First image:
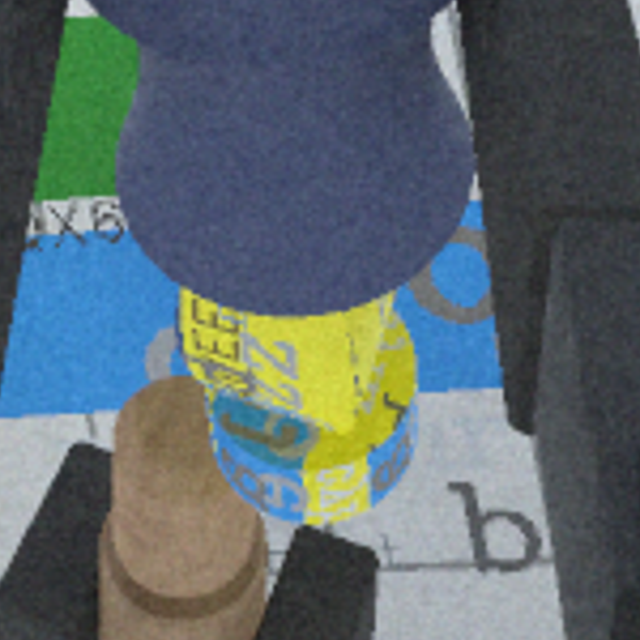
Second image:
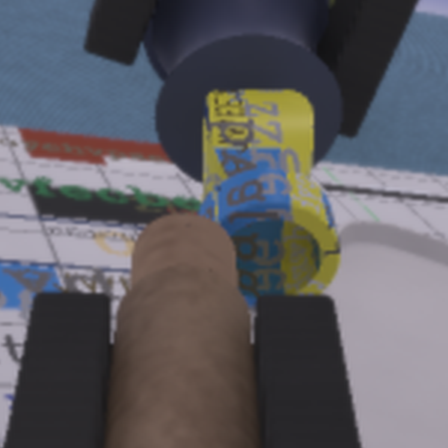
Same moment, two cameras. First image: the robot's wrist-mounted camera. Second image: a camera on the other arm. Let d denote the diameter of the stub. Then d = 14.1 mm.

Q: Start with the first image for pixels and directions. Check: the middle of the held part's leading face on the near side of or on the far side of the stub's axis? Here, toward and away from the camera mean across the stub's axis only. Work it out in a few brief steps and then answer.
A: The first image: leading end at [313, 420], stub at [184, 422]
The second image: leading end at [270, 260], stub at [183, 250]
Let g be the gap along the axis, d the offset away from the first image's camera, and s the offset to the right in the first image
s ≈ 12.4 mm
In the first image it looks 0.1 mm out along the axis: 0.63 g + 0.78 d - 0.04 s = 0.1
In the second image it looks -1.2 mm out along the axis: 0.53 g - 0.8 d - 0.28 s = -1.2
Solving: g = 2.5 mm, d = -1.2 mm
So: near side
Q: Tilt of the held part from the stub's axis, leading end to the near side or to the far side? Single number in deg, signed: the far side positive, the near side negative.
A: 6
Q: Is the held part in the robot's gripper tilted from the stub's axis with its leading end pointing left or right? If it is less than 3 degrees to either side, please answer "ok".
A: right
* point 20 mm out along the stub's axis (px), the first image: [186, 267]
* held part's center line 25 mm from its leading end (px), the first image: [300, 244]
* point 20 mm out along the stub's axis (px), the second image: [184, 179]
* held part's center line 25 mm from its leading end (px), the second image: [254, 157]
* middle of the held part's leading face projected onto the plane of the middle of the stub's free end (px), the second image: [271, 269]
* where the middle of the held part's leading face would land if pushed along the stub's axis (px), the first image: [312, 438]
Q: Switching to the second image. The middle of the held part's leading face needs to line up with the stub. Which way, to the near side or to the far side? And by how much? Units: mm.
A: near side, 3.8 mm
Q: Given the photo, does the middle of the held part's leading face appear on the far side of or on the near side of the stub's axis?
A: far side
